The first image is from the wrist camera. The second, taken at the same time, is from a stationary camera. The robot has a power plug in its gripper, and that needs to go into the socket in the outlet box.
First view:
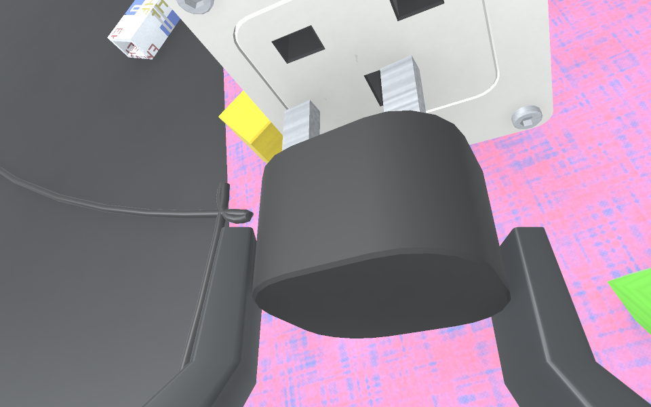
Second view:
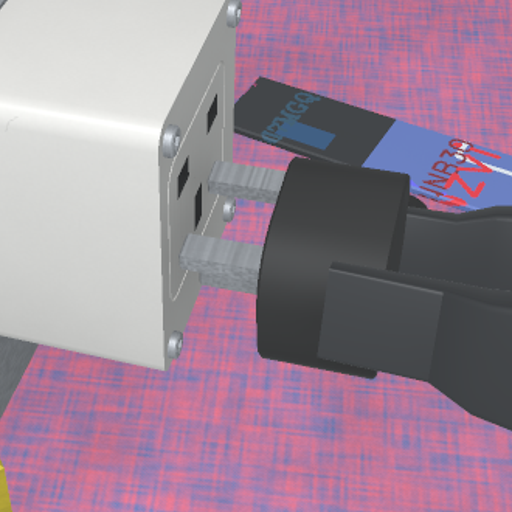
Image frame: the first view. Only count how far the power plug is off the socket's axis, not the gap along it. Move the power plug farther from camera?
No

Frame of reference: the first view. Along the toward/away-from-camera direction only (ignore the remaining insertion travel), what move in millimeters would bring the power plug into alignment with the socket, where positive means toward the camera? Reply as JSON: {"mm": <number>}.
{"mm": 13.7}

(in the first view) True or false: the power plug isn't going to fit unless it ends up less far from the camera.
True

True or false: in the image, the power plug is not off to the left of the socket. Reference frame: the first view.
False

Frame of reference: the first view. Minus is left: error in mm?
-1.7 mm

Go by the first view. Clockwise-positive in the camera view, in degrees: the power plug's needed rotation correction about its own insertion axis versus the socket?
6°

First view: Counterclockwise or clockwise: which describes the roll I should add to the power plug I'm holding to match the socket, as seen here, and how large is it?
Clockwise, 6°.
